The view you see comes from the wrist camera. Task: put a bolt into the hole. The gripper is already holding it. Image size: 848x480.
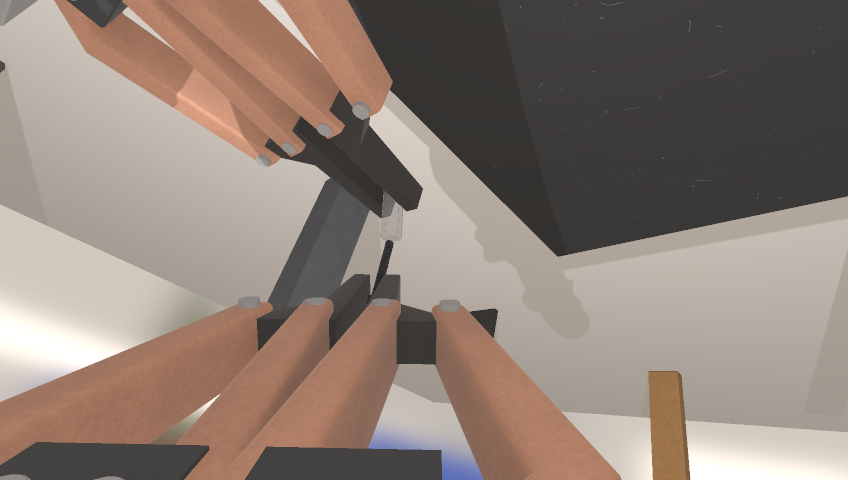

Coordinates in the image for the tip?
(389, 242)
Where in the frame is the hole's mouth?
(391, 237)
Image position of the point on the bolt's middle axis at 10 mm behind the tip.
(383, 266)
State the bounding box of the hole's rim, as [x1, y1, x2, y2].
[384, 235, 397, 240]
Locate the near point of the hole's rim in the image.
(391, 235)
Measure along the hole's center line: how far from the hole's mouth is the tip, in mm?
2 mm
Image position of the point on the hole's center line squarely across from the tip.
(390, 243)
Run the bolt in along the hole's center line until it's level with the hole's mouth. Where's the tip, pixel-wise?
(390, 236)
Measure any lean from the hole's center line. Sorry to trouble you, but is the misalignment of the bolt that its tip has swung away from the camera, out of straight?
Yes
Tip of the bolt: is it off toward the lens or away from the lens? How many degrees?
Away from the lens, 14.5°
